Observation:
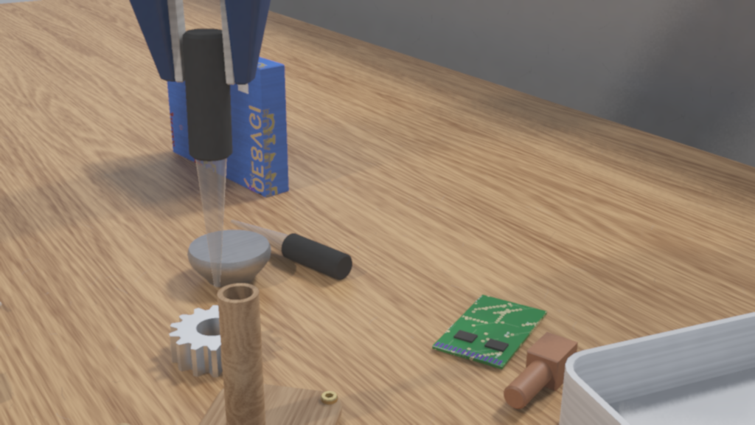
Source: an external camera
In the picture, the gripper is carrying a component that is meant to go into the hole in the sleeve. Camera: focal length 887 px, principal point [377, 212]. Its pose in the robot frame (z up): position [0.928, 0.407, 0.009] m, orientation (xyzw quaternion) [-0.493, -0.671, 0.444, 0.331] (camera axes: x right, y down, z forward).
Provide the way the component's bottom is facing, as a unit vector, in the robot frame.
[0.02, -0.01, -1.00]

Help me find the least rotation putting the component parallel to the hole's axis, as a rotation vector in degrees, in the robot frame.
[1, 1, 0]

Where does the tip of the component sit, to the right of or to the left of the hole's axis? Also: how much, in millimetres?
6.7 mm left

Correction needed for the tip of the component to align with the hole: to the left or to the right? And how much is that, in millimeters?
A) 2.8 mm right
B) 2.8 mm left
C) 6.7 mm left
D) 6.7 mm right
D

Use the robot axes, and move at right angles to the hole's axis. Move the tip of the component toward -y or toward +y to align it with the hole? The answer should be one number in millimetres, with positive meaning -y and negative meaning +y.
-6.1

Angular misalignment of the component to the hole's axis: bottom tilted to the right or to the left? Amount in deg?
1 degree left

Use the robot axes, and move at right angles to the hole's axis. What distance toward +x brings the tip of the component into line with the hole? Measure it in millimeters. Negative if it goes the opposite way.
-2.9
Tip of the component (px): [217, 285]
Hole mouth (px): [238, 292]
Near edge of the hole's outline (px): [238, 299]
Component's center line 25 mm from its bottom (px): [213, 215]
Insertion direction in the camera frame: [-0.01, 0.92, 0.39]
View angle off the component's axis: 64 degrees
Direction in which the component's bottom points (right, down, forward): [-0.03, 0.93, 0.37]
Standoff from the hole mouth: 3.0 mm
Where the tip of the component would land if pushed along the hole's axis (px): [217, 294]
